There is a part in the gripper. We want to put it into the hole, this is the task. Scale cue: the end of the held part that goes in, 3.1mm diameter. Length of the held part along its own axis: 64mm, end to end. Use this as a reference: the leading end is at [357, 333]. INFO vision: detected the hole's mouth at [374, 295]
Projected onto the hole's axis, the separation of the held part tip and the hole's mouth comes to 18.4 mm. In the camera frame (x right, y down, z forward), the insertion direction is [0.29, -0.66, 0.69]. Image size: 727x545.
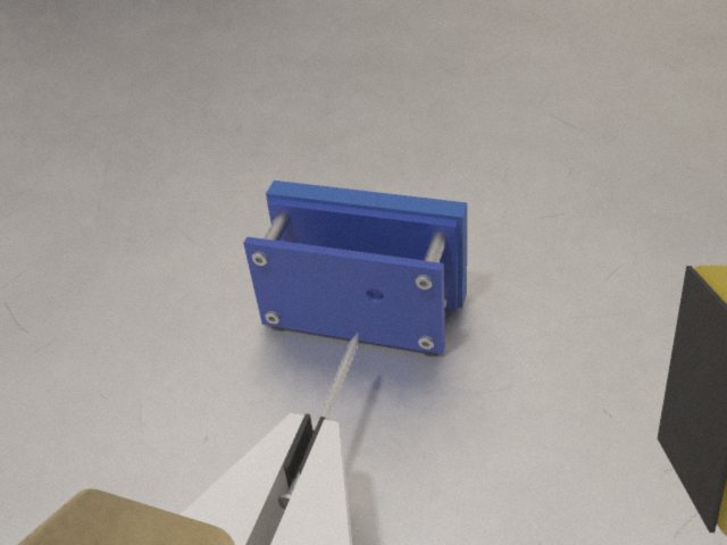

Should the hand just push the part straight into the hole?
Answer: Yes. It's lined up and straight, so guide it straight in.
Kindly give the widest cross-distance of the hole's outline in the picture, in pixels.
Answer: 17 px
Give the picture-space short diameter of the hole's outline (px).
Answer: 11 px
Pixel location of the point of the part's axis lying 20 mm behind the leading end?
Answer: [338, 380]
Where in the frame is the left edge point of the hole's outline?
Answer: [367, 292]
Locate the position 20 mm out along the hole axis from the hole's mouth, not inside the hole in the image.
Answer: [357, 338]
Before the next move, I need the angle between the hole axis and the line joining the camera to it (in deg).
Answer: 47.2 deg
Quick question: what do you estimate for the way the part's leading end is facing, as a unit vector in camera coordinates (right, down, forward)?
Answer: [0.28, -0.66, 0.69]
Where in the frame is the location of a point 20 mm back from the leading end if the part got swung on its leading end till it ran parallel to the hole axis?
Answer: [338, 380]
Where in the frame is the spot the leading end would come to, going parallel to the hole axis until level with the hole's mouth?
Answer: [373, 294]
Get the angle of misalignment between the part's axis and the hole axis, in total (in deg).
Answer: 0.3 deg
